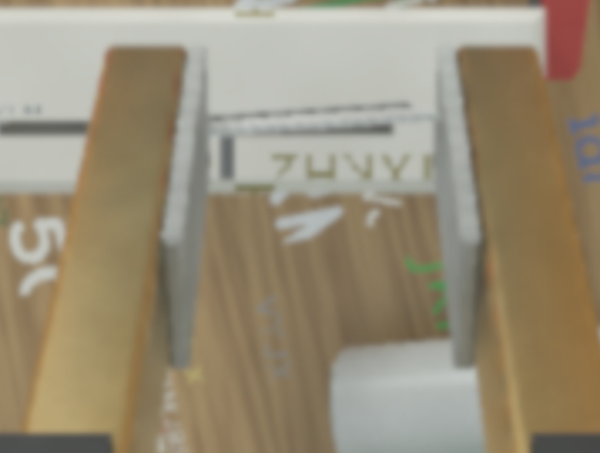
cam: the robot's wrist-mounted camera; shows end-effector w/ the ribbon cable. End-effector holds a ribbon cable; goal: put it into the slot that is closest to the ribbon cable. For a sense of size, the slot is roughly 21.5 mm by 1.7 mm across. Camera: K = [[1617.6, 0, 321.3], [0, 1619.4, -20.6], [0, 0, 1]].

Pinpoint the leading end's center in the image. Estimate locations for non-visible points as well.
(303, 113)
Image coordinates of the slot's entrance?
(300, 128)
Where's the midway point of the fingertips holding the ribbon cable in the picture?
(321, 105)
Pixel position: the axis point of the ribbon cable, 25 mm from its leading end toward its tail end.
(321, 122)
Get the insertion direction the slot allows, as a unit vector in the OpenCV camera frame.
[-0.03, 0.04, 1.00]
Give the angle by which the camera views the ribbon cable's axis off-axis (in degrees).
4.3°
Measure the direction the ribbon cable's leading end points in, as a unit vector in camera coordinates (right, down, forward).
[-0.08, 0.05, 1.00]
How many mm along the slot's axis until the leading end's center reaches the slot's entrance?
Unclear when looking along the axis: roughly 0 to 19 mm. A side view would settle it.
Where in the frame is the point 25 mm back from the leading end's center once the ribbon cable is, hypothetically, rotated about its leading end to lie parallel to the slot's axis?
(308, 123)
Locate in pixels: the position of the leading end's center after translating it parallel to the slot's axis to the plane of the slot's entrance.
(300, 108)
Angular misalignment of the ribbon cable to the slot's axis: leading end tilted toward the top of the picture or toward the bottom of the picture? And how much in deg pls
down, 0.2°
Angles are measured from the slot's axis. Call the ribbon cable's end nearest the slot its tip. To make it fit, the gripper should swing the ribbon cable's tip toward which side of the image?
Right
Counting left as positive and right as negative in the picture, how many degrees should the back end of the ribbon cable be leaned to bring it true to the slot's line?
2.8°
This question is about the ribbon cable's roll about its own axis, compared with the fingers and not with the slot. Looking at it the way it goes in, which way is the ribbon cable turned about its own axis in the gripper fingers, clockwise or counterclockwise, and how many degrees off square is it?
3.9° counterclockwise
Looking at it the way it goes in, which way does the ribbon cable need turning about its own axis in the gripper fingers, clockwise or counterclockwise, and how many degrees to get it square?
3.9° clockwise
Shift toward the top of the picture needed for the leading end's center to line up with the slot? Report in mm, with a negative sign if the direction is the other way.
-2.3
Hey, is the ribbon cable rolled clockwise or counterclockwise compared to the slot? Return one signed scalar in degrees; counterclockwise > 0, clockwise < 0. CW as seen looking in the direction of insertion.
3.9
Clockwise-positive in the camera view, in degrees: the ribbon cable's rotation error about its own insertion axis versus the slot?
-3.9°
